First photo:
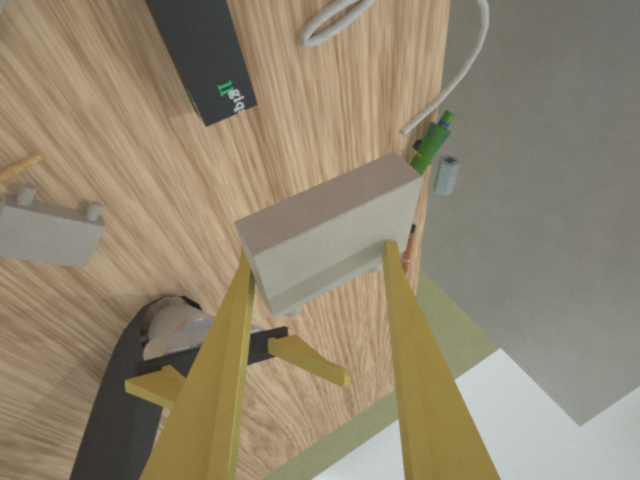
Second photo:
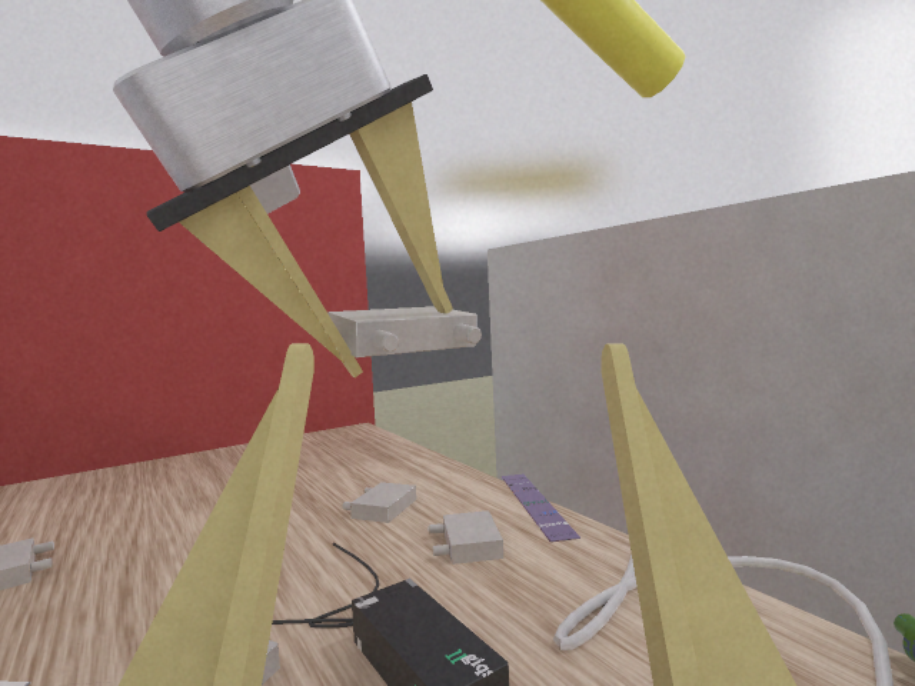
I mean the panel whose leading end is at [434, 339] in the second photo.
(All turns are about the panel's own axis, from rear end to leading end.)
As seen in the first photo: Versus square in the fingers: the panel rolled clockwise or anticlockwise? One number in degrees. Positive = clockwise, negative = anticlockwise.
-30
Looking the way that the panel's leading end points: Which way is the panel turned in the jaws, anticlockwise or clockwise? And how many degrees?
30° anticlockwise
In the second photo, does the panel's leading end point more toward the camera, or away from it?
toward
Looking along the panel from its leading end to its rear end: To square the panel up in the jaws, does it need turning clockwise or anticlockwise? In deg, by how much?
30° anticlockwise
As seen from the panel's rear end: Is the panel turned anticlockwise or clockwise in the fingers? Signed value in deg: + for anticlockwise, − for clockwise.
30
